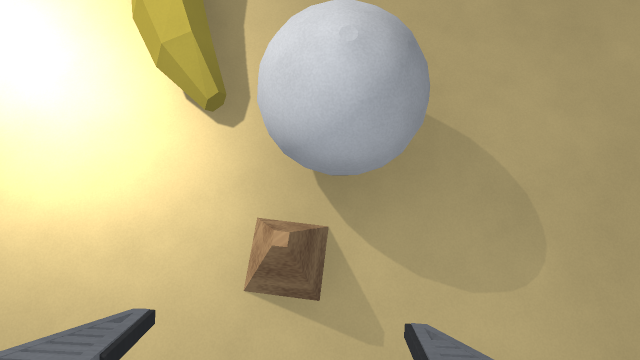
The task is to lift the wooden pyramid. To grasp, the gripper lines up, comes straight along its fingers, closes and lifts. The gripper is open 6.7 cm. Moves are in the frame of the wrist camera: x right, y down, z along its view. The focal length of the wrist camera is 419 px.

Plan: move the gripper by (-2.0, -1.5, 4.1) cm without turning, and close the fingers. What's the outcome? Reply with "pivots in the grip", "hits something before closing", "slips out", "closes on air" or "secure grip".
secure grip
